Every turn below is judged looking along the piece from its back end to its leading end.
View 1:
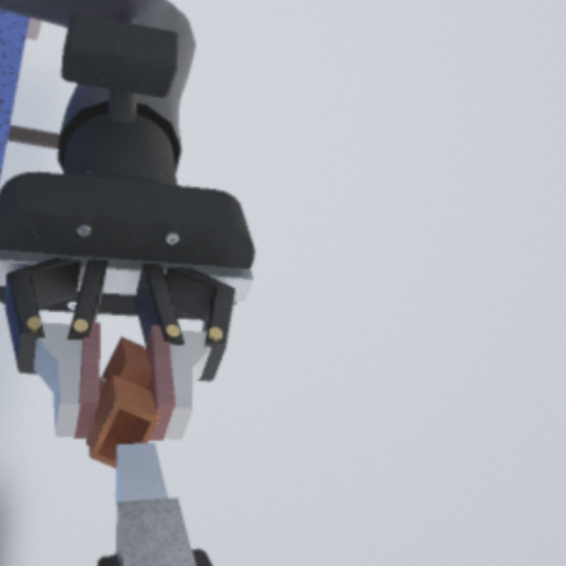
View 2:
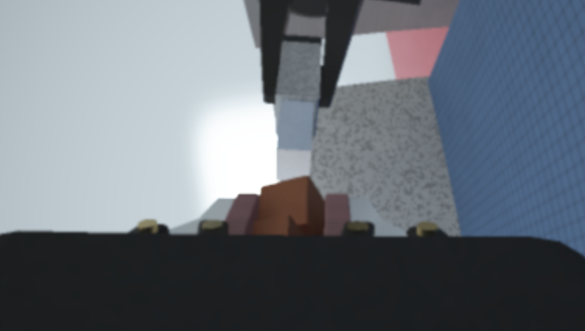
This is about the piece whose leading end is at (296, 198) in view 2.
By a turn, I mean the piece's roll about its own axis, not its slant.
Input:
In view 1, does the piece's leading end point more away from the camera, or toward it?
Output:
toward

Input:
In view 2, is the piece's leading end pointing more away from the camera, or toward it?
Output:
away

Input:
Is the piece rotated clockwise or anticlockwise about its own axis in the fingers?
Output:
anticlockwise
